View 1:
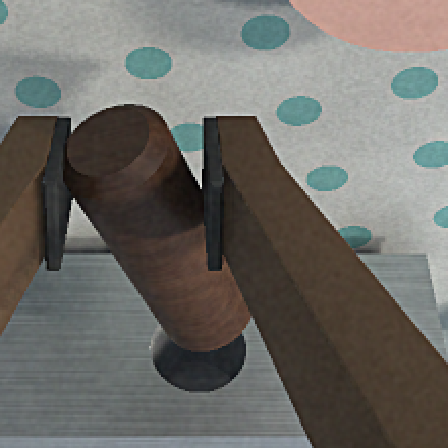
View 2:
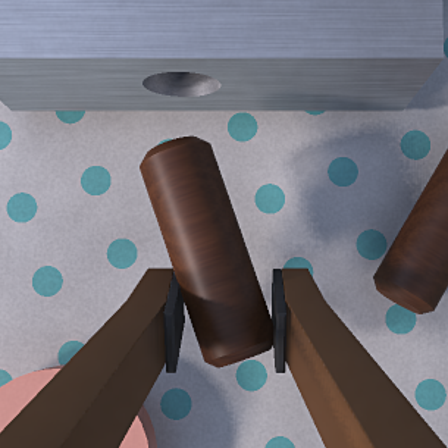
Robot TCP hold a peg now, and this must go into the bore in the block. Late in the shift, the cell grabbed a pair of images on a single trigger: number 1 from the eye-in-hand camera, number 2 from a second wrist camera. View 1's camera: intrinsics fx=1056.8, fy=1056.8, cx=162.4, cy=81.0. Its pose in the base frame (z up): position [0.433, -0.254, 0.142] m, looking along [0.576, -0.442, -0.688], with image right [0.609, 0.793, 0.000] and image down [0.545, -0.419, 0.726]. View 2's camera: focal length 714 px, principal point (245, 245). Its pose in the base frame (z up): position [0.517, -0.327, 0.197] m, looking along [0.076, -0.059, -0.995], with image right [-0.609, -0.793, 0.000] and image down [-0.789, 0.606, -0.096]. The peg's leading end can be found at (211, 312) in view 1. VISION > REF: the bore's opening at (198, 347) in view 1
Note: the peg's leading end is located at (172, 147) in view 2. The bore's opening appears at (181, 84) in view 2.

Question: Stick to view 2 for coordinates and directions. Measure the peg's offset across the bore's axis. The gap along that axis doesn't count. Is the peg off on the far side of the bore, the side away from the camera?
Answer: No
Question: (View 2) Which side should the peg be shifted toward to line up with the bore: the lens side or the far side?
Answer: the far side
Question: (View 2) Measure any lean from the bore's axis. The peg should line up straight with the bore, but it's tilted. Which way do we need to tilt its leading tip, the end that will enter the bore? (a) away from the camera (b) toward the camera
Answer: b
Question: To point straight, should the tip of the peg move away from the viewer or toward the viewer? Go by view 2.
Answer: toward
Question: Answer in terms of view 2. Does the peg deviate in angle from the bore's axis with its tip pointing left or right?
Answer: left
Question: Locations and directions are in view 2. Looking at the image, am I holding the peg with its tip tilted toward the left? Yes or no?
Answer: Yes
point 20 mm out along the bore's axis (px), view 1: (201, 281)
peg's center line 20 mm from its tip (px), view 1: (170, 244)
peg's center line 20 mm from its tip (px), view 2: (203, 240)
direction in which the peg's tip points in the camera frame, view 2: [-0.33, -0.94, 0.10]
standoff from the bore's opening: 13.5 mm
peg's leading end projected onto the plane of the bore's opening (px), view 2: (172, 82)
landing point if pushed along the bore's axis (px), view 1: (208, 355)
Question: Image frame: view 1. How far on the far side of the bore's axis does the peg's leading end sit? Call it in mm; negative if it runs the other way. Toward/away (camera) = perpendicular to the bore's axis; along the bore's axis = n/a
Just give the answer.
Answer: -1.4
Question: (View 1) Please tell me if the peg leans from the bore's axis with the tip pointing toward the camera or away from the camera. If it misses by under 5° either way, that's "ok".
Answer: ok
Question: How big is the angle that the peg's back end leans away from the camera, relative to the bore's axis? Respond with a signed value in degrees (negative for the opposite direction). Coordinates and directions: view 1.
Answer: -2
